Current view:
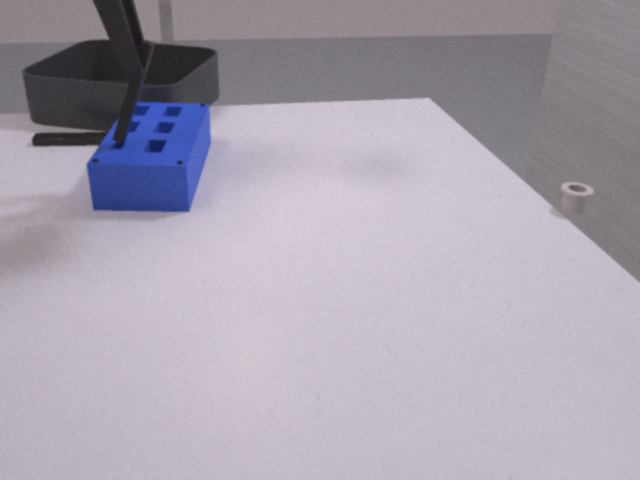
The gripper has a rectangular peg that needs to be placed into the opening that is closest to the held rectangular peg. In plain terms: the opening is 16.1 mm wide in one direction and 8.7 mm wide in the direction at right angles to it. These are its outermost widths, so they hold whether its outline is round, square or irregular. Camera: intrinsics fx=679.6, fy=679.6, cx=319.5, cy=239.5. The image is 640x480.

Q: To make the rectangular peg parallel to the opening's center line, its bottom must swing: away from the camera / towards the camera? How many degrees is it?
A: Away, 3°
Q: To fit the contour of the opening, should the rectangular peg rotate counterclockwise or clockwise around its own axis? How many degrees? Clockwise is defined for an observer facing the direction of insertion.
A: 0°
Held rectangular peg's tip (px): [119, 140]
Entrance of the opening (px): [117, 145]
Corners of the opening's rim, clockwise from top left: [114, 141], [125, 141], [120, 148], [109, 148]
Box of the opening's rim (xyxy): [109, 141, 125, 148]
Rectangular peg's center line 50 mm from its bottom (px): [136, 81]
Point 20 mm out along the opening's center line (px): [114, 121]
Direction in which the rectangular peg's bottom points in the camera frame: [-0.37, 0.88, 0.31]
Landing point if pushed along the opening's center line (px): [119, 145]
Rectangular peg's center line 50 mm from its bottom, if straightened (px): [112, 79]
